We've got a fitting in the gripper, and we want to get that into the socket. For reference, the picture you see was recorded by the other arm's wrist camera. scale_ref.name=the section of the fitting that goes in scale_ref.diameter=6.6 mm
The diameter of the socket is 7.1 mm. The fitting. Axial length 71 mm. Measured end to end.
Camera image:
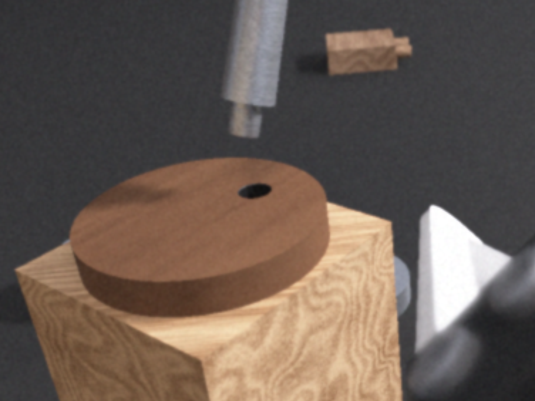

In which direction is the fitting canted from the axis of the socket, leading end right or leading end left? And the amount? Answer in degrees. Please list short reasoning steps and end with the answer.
Leading end at (243,134)
20 mm back along its center line: (256,38)
If it were straight, that would be at (228,41)
The difference has a component of 28.6 px right
At about 5.02 px/mm, that's 28.6 / 5.02 = 5.7 mm
Its rear end leans asin(5.7 / 20) = 17° that way, so its leading end points left
Answer: Left, 17°
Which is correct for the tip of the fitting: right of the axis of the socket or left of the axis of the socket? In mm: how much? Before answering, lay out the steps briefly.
Leading end at (243,134), socket at (254,190)
Gap along the axis ≈ 12.8 mm
Pushed straight in, it lands at (251,188)
Its miss has a component of 3.0 px left
Scale that way ≈ 4.64 px/mm
Offset = 3.0 / 4.64 = 0.6 mm
Answer: Left, 0.6 mm
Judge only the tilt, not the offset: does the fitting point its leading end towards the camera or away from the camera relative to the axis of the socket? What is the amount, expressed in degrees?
Towards, 13°
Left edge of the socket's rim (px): (238,193)
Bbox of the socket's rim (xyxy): [238, 183, 271, 198]
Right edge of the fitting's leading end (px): (258,137)
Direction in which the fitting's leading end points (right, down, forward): [-0.18, 0.95, 0.26]
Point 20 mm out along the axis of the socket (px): (241,103)
